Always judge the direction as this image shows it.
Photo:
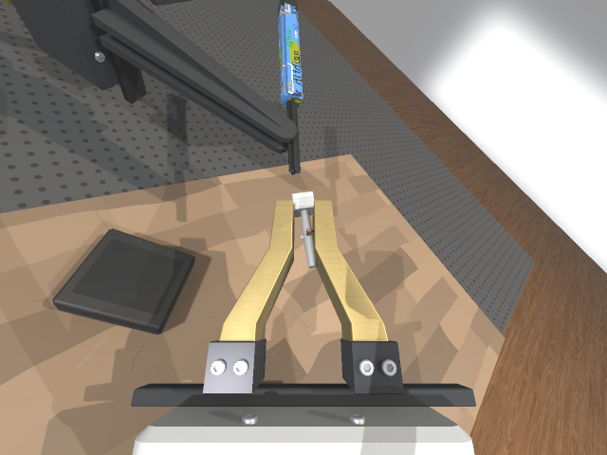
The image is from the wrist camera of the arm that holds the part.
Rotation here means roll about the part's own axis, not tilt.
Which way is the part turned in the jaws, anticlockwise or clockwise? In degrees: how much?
0°
